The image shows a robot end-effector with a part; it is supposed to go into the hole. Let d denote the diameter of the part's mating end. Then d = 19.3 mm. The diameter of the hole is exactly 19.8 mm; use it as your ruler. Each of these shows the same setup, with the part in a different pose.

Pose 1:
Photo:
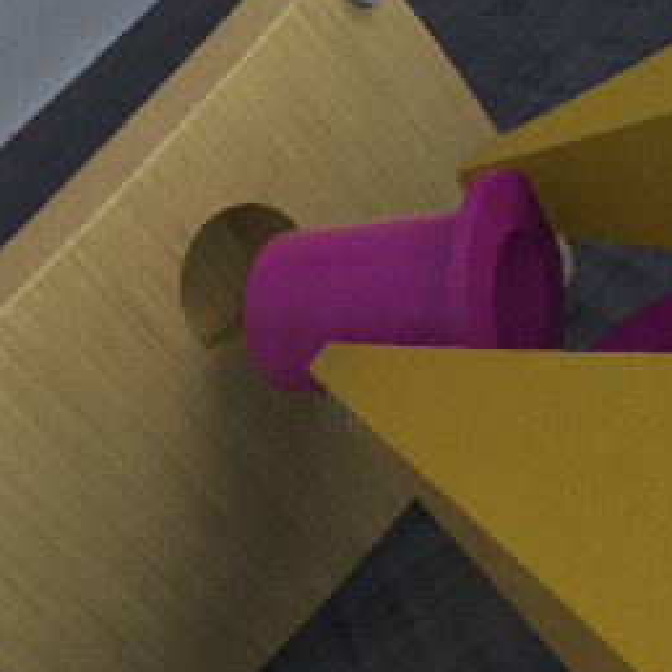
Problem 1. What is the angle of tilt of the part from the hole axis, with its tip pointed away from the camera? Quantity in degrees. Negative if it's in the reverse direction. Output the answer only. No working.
-20

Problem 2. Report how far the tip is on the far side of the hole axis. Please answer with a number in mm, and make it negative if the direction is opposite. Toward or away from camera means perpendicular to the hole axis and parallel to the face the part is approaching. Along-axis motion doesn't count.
3.4

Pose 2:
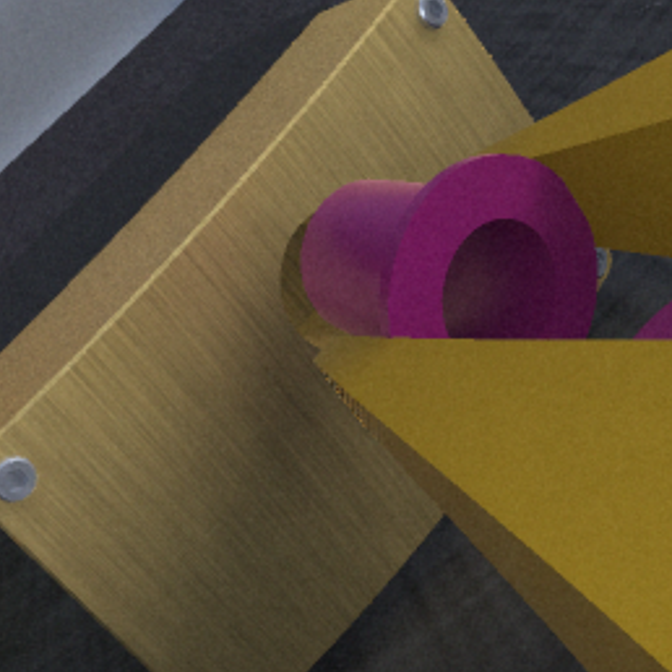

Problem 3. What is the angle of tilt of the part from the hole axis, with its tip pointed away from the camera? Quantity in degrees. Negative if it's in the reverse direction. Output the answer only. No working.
9

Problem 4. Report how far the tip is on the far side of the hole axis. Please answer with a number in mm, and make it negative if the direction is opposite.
-3.6

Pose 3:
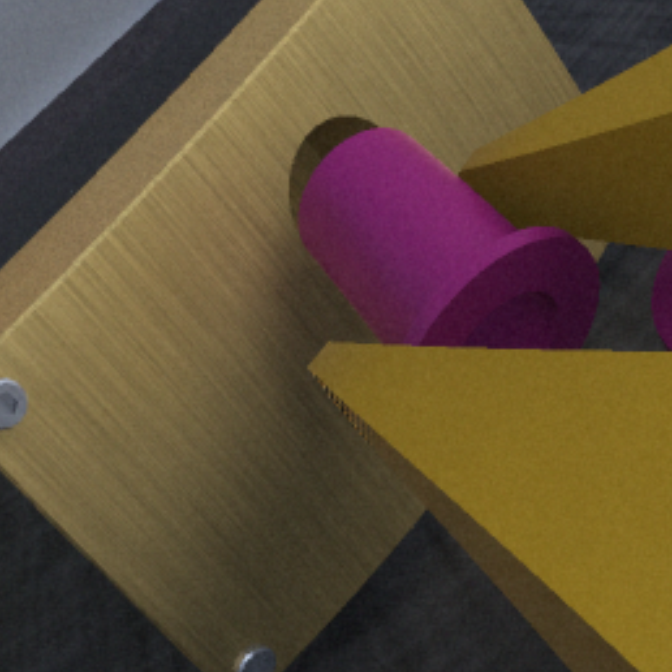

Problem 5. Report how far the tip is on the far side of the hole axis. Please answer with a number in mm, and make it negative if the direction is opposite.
-1.7

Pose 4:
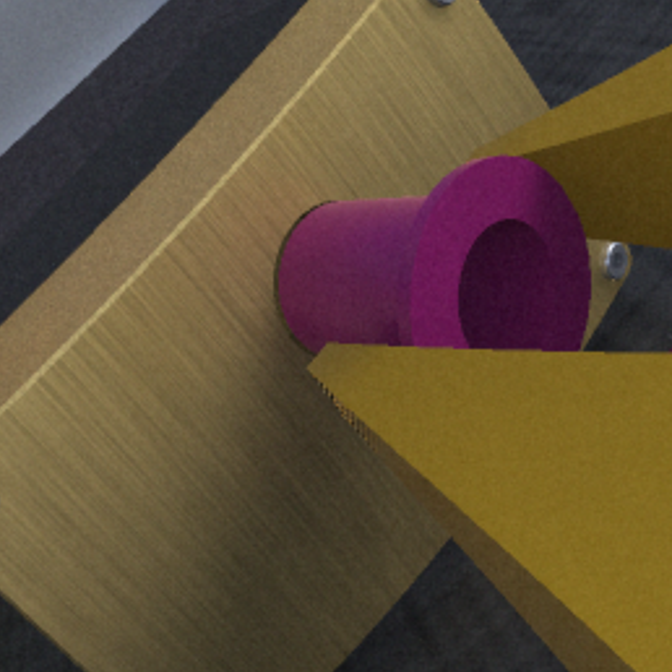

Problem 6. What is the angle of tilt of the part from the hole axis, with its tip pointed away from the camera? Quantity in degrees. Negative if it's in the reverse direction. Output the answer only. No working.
0

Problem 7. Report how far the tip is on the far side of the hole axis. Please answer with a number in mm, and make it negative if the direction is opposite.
-0.1
